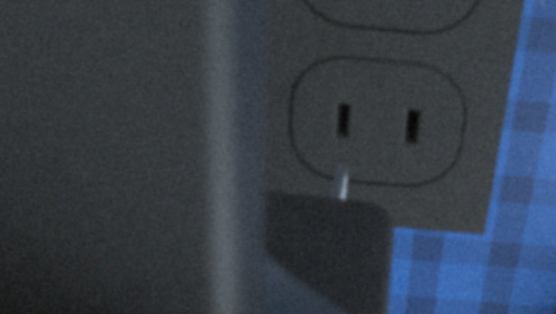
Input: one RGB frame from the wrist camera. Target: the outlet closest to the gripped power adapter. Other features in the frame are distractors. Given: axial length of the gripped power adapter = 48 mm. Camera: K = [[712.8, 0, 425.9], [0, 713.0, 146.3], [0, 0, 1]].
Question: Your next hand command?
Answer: Shift the gripped power adapter 10.7 mm right. Then slide it straight in.

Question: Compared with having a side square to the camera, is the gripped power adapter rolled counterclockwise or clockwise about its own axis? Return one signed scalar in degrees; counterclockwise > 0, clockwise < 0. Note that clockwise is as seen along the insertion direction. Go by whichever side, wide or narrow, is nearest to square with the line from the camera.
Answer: 13
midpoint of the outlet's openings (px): (377, 124)
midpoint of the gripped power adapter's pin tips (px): (300, 176)
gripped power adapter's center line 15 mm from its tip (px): (282, 234)
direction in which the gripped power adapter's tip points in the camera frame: [0.01, -0.48, 0.87]
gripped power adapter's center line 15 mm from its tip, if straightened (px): (283, 233)
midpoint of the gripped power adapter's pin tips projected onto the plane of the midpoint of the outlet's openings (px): (319, 112)
